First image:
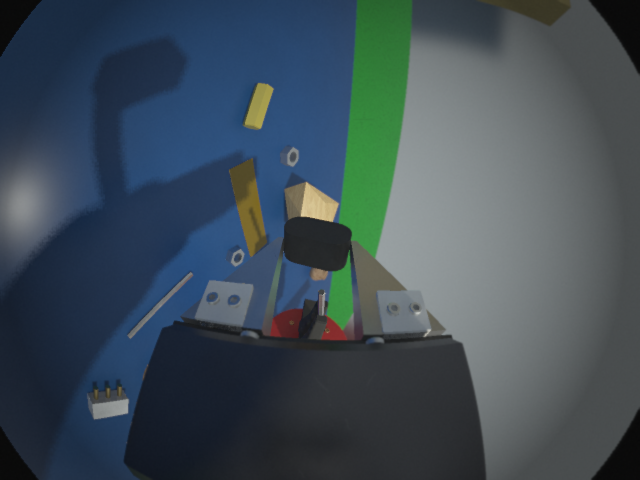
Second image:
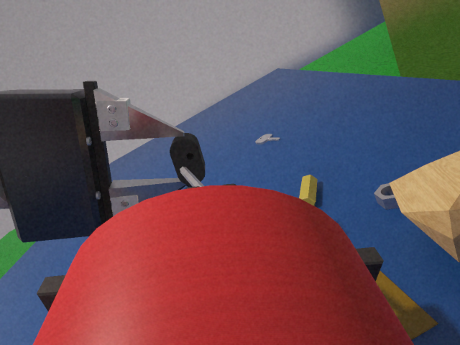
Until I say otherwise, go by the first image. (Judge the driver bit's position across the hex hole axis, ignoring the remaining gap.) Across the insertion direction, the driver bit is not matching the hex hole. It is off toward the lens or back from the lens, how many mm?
Toward the lens, 2.6 mm.
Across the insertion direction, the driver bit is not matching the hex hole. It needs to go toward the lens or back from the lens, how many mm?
Back from the lens, 2.6 mm.
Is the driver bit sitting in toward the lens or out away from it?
in
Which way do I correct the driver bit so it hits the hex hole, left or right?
left
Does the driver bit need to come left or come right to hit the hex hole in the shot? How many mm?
Left, 0.9 mm
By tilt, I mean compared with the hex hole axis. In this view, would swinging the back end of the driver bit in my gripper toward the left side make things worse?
No
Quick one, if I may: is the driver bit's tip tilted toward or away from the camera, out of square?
Toward
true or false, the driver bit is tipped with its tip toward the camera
true
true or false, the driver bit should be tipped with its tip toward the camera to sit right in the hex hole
false
